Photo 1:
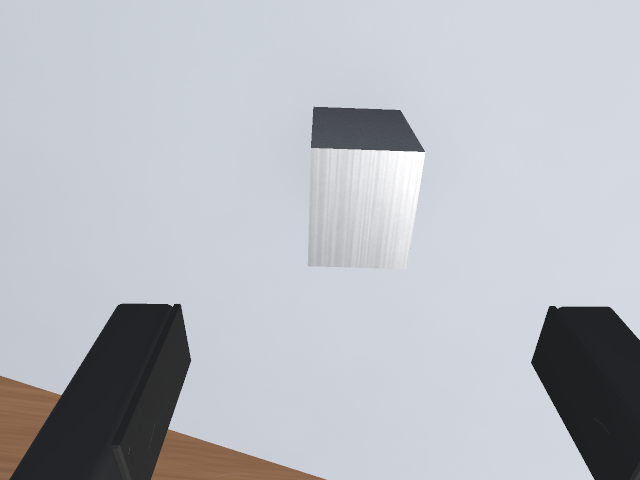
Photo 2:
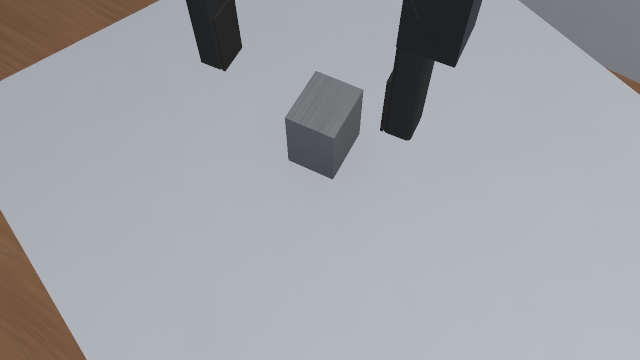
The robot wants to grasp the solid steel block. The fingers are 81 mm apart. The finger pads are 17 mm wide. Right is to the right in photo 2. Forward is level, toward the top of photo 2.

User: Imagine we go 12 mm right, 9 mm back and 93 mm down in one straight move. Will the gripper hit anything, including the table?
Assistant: Yes
